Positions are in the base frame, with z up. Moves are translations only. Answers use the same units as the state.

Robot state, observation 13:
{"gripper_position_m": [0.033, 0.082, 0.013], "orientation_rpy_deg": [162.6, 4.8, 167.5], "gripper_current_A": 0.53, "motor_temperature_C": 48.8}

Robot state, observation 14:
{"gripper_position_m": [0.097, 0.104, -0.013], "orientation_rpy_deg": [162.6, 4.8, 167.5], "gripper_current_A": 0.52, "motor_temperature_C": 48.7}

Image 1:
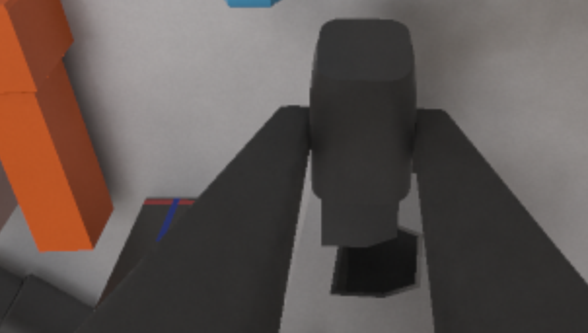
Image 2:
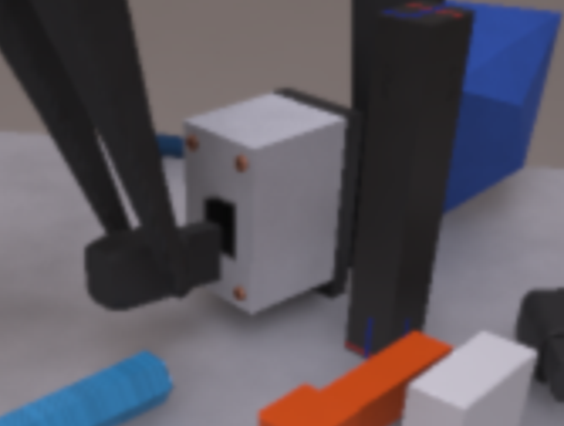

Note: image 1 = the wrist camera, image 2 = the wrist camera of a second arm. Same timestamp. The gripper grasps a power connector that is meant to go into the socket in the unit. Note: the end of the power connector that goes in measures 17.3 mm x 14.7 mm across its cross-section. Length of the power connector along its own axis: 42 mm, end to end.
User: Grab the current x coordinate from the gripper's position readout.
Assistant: 0.097 m
